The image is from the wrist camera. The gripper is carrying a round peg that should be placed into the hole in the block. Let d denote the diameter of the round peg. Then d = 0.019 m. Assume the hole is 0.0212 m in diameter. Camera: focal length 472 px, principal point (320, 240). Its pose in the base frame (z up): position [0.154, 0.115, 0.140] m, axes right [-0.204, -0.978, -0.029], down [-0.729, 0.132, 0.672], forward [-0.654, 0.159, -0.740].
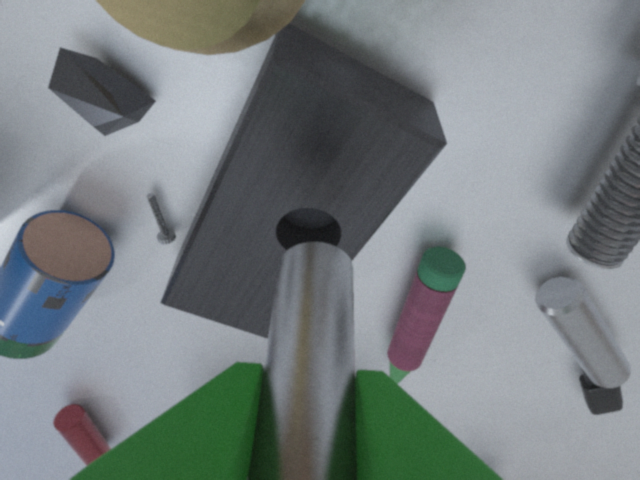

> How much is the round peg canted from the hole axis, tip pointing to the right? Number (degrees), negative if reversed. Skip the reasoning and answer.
+1
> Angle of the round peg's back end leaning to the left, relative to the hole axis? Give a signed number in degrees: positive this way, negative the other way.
+1
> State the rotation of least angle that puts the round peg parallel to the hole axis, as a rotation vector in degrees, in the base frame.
[1, 0, 0]
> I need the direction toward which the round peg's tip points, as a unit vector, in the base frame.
[0.00, -0.01, -1.00]
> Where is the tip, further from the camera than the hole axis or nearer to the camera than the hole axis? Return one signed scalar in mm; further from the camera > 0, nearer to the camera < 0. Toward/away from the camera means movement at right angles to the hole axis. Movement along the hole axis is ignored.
-14.0
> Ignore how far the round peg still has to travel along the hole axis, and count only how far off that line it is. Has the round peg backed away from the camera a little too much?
No
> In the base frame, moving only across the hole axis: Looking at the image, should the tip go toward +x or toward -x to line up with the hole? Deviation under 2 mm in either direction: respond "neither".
-x
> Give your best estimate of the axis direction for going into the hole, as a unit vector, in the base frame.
[0.00, 0.00, -1.00]
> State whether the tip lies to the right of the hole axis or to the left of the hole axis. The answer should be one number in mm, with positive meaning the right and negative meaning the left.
+2.7
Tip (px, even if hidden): (316, 264)
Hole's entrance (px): (308, 233)
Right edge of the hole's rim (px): (341, 235)
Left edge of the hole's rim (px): (275, 231)
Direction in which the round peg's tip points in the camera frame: [0.04, -0.67, 0.74]
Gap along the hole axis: 27.4 mm
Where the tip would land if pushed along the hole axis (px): (319, 199)
